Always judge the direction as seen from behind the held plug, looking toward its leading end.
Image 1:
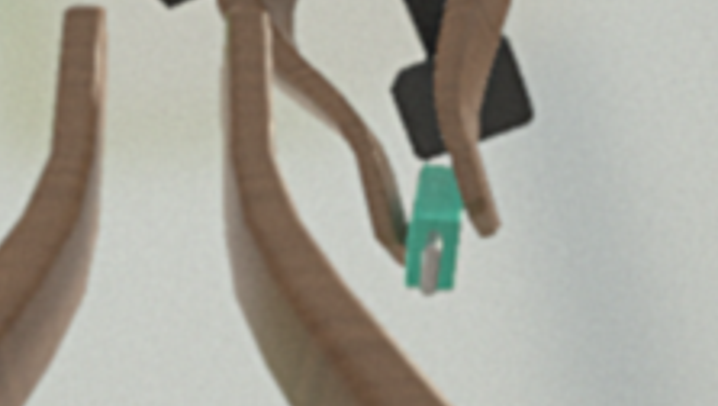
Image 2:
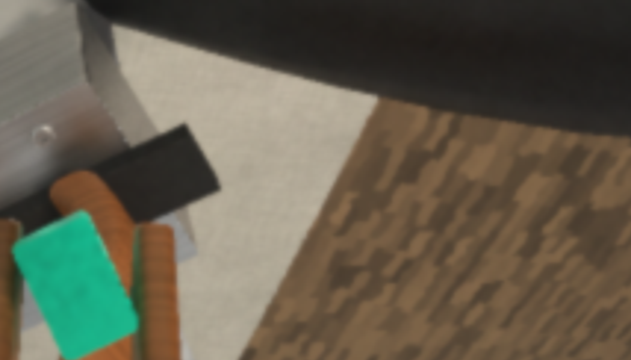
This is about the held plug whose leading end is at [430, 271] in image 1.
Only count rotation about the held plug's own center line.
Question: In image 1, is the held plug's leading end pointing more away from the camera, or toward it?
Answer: toward
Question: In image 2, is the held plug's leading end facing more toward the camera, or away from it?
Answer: away
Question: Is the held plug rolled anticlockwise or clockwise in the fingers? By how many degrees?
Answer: 27° anticlockwise
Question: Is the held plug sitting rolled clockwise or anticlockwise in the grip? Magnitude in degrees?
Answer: 27° anticlockwise
